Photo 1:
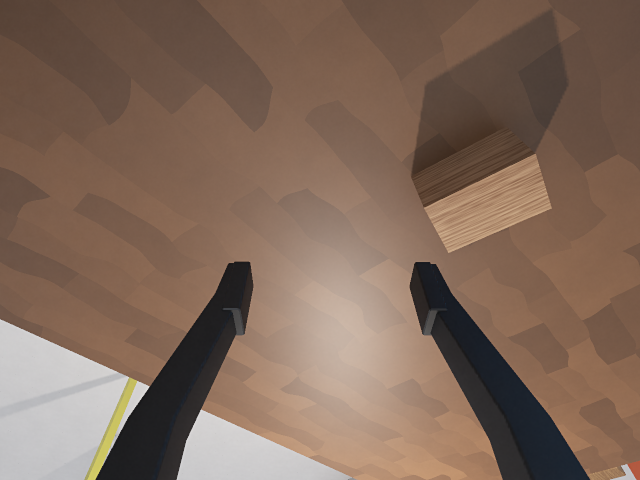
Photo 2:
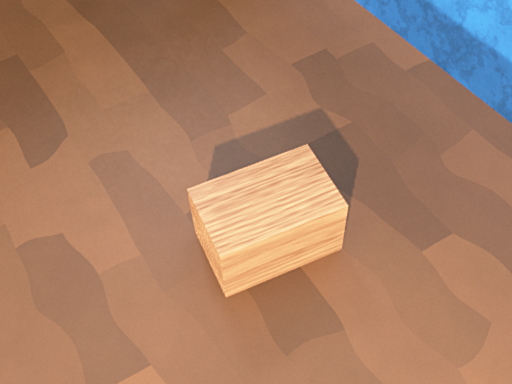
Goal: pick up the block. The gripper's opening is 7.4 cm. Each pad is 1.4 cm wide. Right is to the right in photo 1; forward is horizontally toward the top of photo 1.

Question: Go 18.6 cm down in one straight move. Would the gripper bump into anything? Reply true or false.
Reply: false
